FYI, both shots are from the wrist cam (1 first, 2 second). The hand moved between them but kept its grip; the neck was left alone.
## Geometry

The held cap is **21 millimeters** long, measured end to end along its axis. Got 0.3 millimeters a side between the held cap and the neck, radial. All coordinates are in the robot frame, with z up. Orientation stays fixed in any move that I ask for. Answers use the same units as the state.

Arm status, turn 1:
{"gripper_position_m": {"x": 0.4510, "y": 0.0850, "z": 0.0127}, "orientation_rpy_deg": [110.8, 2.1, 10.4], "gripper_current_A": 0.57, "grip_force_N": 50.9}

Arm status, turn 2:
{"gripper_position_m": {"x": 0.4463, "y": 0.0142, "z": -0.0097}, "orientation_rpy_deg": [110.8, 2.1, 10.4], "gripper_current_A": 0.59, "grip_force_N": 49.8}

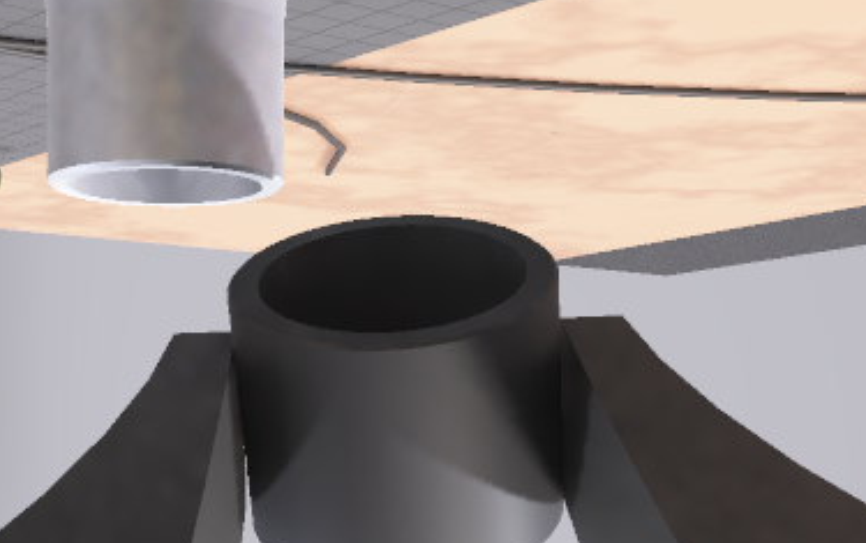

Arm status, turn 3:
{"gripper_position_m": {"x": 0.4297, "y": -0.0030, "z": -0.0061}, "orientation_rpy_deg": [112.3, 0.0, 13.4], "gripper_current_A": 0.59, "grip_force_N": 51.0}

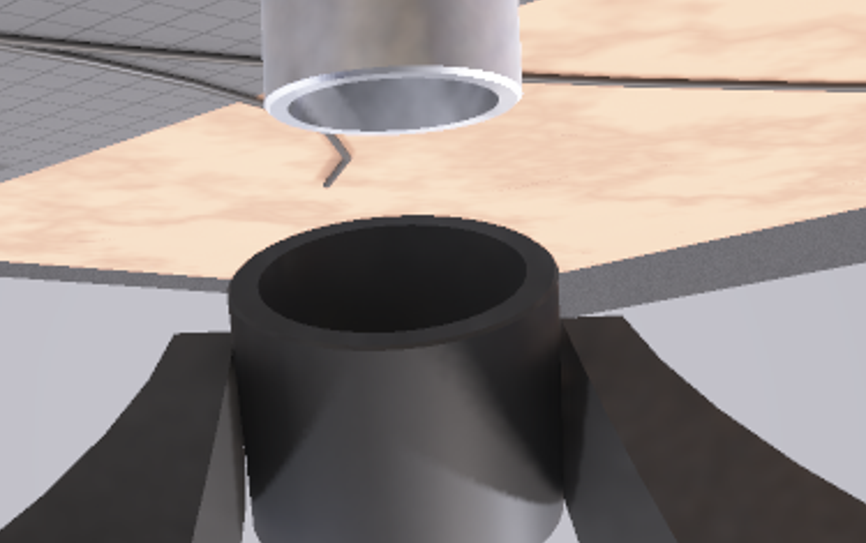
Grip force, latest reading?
51.0 N
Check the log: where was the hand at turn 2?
{"x": 0.4463, "y": 0.0142, "z": -0.0097}
